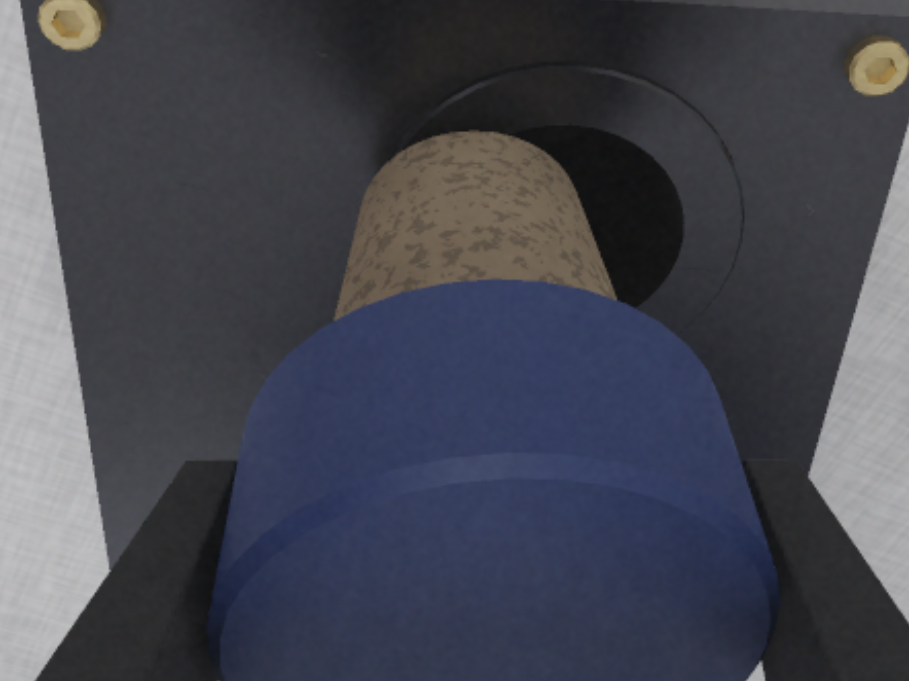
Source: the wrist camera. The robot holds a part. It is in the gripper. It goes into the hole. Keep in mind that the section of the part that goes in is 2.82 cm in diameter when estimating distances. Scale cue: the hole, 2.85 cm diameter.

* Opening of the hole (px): (559, 233)
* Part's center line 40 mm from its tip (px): (493, 569)
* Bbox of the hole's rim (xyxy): [435, 125, 684, 330]
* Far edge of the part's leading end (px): (475, 303)
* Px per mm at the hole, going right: 8.7
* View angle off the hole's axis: 35.6°
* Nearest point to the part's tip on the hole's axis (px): (561, 254)

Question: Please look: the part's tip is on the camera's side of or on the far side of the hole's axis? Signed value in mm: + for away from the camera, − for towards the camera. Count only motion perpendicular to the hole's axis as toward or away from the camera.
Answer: -5

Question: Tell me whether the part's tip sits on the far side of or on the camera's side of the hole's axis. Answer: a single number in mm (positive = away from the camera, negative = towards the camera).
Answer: -5

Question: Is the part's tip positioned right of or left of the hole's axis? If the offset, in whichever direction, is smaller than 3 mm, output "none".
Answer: Left

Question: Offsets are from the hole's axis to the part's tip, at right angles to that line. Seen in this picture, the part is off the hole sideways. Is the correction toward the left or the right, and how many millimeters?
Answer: Toward the right, 10 mm

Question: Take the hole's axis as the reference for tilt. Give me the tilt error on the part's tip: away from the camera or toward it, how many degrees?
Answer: Toward the camera, 5.0°

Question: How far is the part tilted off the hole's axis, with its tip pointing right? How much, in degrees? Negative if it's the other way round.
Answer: -3.2

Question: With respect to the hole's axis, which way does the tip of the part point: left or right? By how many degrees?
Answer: Left, 3.2°
